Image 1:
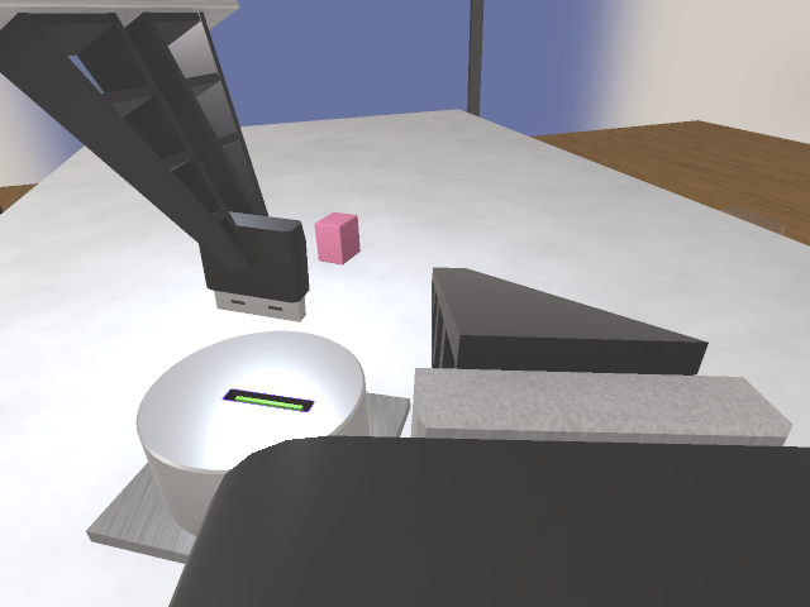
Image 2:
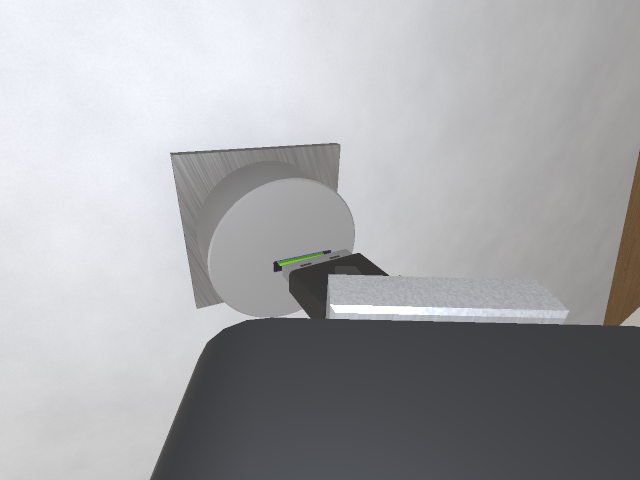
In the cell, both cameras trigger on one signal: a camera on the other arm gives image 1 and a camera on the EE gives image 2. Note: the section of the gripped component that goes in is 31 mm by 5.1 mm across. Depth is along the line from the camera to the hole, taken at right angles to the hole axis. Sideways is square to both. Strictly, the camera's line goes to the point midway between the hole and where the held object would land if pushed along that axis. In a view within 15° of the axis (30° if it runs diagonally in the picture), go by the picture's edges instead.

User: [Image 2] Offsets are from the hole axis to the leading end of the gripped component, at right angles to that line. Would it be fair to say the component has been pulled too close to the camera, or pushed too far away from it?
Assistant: pulled
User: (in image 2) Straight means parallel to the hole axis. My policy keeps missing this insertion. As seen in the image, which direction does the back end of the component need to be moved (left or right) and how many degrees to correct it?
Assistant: Left, 3 degrees
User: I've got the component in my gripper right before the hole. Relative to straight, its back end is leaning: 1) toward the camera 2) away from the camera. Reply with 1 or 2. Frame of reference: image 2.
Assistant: 2
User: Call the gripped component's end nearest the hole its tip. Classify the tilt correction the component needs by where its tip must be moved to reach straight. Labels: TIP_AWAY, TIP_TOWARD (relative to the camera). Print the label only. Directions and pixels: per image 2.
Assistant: TIP_AWAY
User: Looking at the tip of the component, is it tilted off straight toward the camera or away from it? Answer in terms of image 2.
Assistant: Toward
